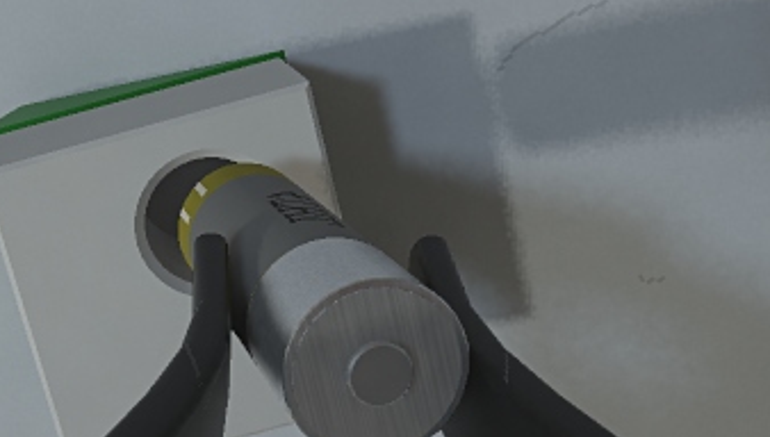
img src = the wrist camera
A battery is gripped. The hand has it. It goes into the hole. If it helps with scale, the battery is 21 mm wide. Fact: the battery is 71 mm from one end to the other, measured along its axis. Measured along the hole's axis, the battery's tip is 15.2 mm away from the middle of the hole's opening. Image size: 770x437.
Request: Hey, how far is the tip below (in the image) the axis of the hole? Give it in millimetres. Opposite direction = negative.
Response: -3
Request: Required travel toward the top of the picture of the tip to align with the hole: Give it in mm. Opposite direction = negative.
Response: -3
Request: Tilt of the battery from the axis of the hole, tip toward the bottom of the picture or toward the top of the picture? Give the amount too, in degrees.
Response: down, 1°
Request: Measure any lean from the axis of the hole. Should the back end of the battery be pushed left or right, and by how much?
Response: Left, 5°
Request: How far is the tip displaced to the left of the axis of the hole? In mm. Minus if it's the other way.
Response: -4
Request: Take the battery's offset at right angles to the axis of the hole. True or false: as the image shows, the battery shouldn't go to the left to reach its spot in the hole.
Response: False
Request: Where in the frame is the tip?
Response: (243, 227)
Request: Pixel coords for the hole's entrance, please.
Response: (211, 224)
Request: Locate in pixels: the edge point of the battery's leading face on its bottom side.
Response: (242, 290)
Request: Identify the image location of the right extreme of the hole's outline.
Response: (277, 223)
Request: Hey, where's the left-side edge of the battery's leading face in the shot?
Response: (178, 229)
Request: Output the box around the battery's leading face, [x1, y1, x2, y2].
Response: [178, 162, 307, 290]
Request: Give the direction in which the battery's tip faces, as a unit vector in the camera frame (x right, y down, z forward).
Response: [-0.13, -0.23, 0.96]
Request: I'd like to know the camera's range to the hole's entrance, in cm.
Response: 22.8 cm
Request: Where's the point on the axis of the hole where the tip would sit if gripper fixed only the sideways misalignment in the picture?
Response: (220, 247)
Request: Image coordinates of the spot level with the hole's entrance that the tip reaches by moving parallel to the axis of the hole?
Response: (232, 205)
